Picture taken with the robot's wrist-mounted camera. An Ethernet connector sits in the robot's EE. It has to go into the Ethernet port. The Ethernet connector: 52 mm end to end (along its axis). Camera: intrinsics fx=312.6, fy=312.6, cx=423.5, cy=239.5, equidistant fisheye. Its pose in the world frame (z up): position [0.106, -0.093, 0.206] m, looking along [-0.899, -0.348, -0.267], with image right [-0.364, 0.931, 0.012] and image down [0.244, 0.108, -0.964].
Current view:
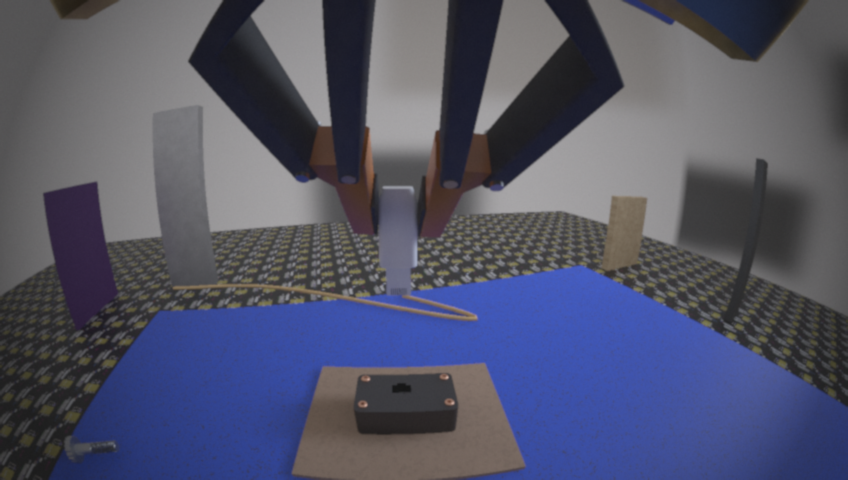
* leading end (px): (398, 292)
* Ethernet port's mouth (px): (401, 388)
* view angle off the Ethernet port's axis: 47°
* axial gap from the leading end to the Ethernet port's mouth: 0.0729 m
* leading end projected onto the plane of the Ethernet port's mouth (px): (401, 399)
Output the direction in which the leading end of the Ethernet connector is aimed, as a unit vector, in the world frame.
[0.00, 0.00, -1.00]
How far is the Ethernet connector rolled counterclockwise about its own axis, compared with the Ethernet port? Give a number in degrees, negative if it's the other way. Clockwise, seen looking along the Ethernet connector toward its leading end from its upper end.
0
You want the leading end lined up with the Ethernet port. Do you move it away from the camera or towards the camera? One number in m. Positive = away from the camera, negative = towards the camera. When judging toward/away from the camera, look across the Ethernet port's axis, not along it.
0.0098
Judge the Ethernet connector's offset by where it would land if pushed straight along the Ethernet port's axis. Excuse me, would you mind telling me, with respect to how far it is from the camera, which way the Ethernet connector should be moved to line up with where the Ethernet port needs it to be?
Farther from the camera
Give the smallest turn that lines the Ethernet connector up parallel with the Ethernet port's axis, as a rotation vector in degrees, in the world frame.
[0, 0, 0]
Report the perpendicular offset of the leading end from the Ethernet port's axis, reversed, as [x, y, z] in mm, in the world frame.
[-8.8, -4.3, 0.0]
